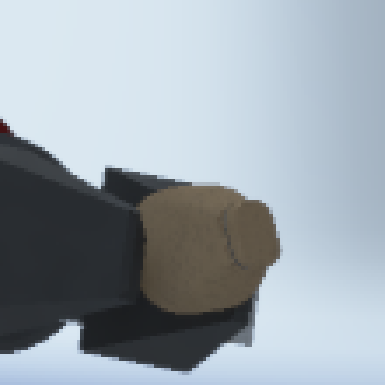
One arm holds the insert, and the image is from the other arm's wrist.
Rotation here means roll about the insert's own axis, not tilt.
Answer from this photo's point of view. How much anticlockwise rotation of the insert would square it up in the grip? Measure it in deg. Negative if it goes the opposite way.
-19.2

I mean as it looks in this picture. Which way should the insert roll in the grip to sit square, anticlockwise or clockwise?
Clockwise

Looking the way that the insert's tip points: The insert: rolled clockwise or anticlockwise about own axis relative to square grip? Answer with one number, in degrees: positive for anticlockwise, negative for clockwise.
-19.2

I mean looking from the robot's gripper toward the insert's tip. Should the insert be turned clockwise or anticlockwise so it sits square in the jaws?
Anticlockwise
